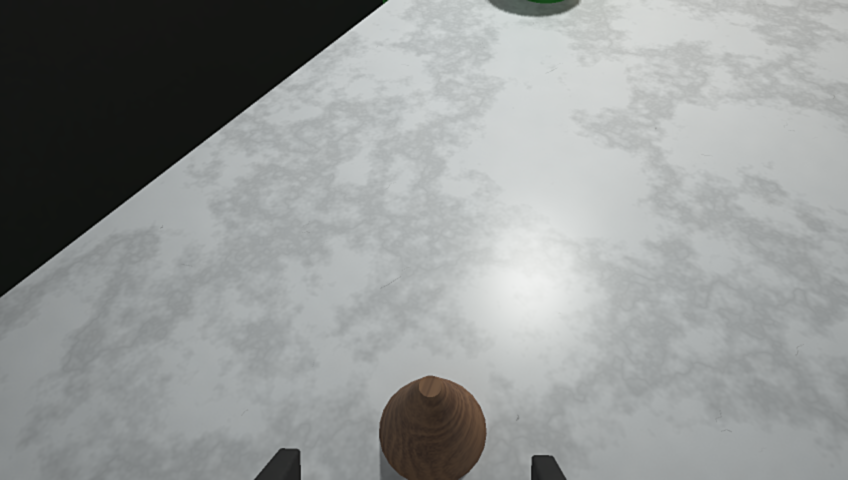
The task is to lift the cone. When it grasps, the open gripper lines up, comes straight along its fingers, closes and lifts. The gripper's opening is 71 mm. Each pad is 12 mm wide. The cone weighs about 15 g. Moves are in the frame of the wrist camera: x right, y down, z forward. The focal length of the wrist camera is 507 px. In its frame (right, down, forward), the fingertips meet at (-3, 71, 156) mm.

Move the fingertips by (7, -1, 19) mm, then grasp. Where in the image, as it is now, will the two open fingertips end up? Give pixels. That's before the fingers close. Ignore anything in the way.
(334, 440) and (540, 446)

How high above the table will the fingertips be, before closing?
29 mm

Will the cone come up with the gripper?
No.

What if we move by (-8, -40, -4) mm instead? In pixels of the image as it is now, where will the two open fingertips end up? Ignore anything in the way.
(271, 341) and (508, 345)

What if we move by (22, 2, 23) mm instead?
(377, 444) and (579, 449)
